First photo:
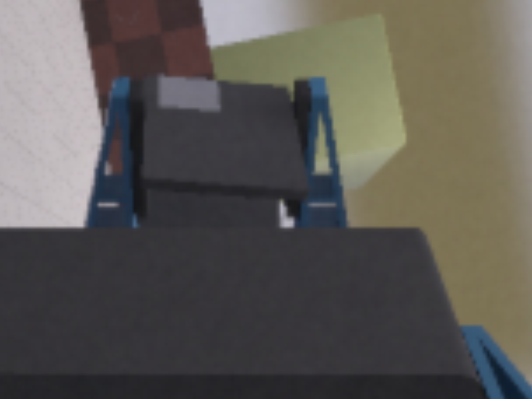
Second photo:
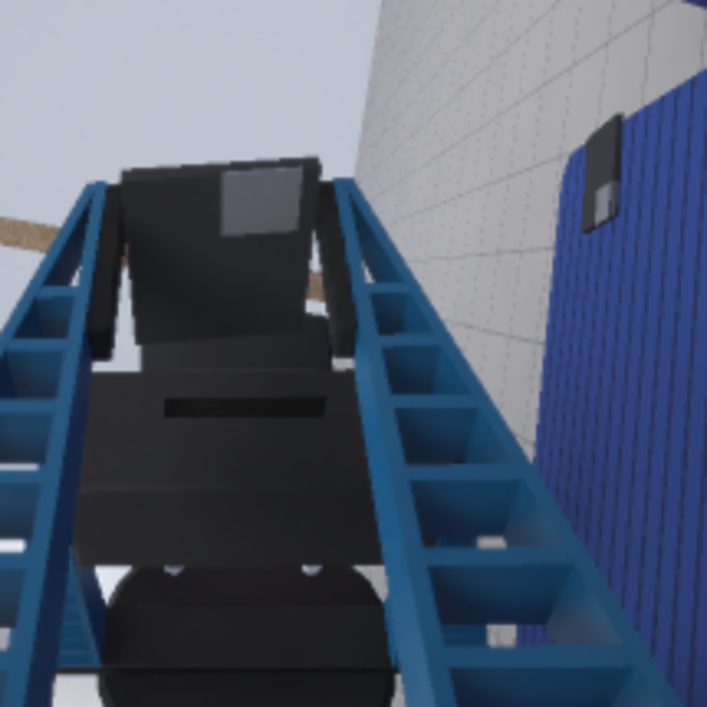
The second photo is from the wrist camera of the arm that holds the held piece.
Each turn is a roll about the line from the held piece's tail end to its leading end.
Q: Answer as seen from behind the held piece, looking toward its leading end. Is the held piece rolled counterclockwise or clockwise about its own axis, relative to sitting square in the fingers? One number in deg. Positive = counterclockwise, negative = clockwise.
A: 6
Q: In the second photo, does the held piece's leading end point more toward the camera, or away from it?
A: away
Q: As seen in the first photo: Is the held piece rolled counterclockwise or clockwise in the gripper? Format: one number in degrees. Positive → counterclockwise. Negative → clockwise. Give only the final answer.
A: -6
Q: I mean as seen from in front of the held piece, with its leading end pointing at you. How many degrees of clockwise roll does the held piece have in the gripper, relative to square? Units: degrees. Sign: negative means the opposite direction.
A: 6
